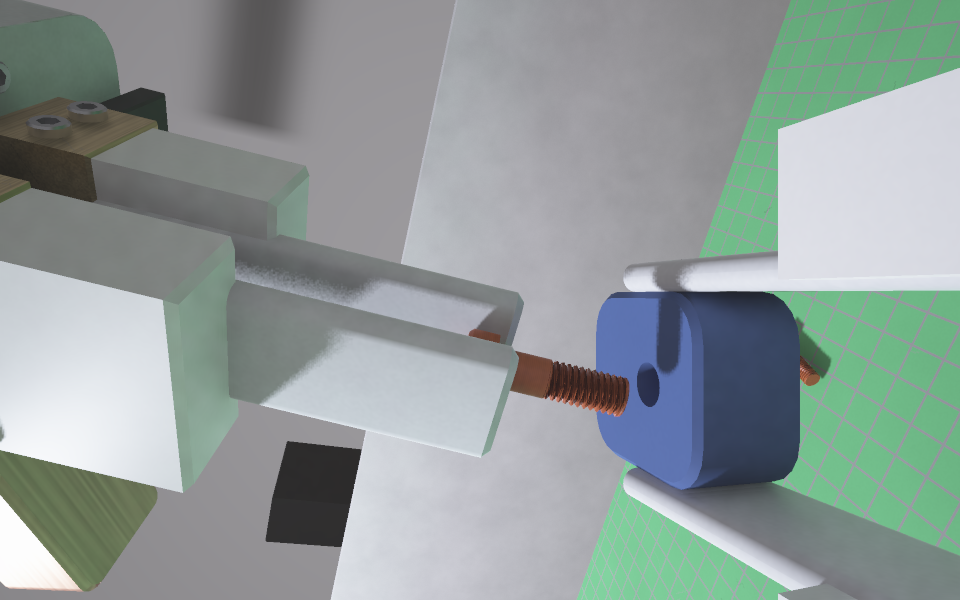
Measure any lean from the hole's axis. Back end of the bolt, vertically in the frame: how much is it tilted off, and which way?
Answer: 16°, up
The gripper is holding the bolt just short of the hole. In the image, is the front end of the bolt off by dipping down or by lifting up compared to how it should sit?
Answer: down
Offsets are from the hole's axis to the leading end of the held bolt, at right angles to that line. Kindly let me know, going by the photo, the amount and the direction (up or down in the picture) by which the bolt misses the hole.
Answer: Down, 1.7 mm
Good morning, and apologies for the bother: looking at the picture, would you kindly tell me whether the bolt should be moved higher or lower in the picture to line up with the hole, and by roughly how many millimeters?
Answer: Higher, by 1.7 mm
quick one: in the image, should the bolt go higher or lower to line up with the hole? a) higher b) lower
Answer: a
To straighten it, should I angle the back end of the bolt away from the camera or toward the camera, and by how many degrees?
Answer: Toward the camera, 10 degrees
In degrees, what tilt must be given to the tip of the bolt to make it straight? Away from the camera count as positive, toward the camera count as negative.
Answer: +10°
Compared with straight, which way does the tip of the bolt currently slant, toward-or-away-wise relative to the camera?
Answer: Toward the camera
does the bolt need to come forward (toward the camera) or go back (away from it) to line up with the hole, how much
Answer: back, 3.1 mm
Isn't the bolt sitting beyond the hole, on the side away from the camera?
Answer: No
